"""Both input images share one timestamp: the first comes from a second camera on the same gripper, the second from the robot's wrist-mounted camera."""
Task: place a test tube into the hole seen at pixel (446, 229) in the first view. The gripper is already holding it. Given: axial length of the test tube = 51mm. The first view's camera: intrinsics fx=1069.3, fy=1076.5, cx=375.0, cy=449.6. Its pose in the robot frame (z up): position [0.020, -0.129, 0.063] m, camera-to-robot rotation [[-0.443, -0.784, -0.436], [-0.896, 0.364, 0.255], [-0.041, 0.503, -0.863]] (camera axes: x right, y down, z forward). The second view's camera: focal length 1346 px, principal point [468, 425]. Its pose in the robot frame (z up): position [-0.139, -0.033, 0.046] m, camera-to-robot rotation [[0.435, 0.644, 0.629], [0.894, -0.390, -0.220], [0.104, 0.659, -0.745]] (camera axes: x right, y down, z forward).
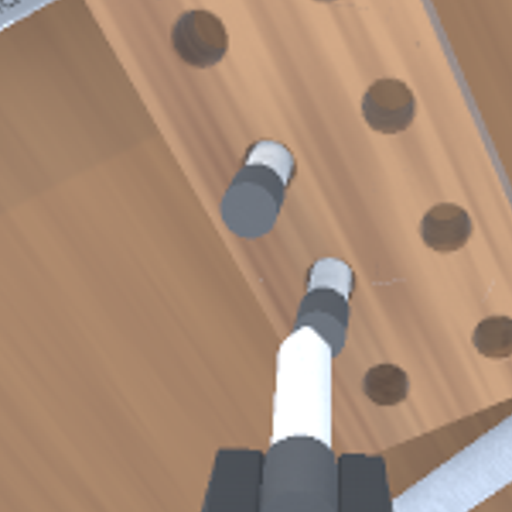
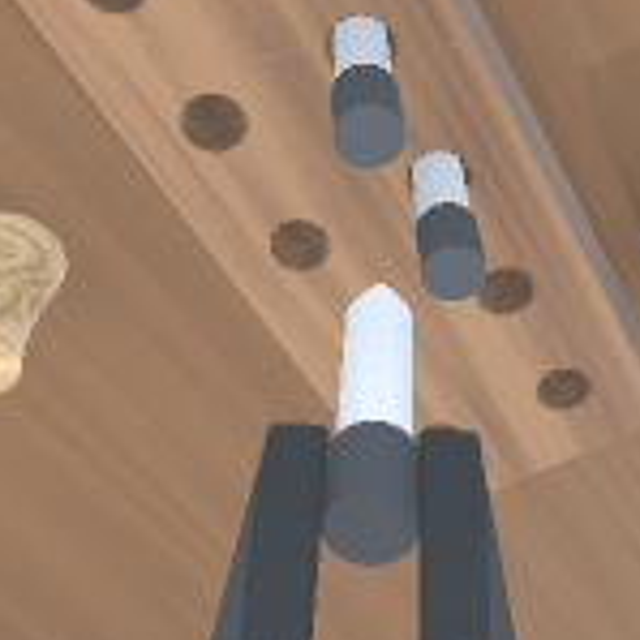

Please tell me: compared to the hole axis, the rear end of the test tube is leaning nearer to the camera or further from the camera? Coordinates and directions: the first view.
further
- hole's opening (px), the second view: [213, 124]
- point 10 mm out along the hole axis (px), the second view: [211, 155]
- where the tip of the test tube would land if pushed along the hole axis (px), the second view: [363, 110]
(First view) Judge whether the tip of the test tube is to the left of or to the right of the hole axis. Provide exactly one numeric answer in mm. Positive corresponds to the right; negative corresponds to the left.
-24.8
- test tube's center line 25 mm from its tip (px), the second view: [376, 392]
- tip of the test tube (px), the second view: [380, 290]
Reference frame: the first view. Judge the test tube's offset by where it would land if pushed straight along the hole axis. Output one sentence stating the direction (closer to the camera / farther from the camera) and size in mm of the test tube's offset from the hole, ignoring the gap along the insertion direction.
The test tube is 3.5 mm farther from the camera.
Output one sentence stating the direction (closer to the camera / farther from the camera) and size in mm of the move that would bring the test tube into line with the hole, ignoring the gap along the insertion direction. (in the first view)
Move it 3.5 mm closer to the camera.
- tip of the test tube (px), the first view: [306, 332]
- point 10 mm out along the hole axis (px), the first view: [446, 245]
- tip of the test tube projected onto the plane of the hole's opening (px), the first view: [329, 233]
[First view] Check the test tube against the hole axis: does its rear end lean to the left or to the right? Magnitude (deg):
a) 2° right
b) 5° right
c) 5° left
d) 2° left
b
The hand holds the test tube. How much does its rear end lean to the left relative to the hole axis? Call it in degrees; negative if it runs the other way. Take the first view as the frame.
-5
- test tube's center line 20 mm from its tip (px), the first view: [303, 395]
